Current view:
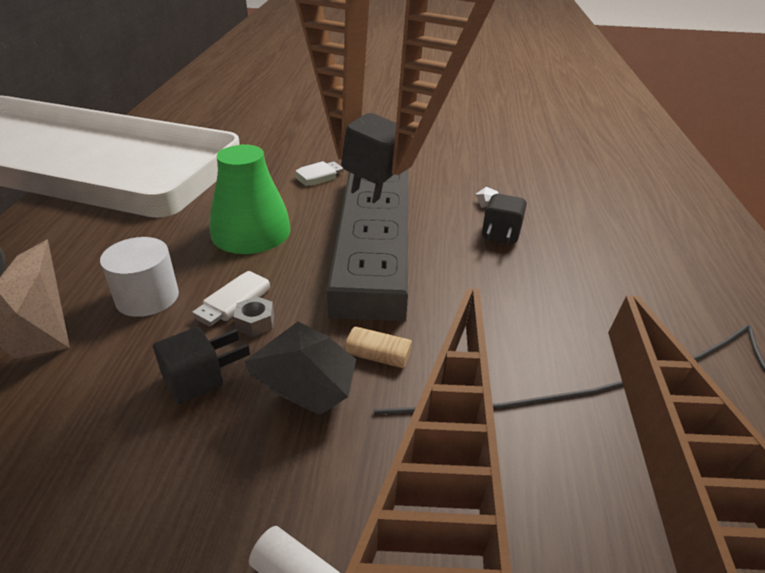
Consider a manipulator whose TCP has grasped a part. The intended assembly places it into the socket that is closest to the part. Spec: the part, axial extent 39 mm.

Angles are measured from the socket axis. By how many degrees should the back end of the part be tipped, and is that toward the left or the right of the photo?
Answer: 9°, toward the left.

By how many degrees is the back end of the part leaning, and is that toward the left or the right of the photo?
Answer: 9°, toward the right.

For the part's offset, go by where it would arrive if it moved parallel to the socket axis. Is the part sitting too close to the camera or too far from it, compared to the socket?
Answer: Too far

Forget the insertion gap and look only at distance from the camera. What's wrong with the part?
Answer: Too far from the camera.

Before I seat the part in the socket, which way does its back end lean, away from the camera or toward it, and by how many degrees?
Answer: Toward the camera, by 5 degrees.

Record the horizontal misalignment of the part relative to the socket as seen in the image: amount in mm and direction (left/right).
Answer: 4 mm left

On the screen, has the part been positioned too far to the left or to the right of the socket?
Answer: It has been positioned too far to the left.

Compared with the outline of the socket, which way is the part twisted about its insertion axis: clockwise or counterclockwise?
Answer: It's twisted clockwise.
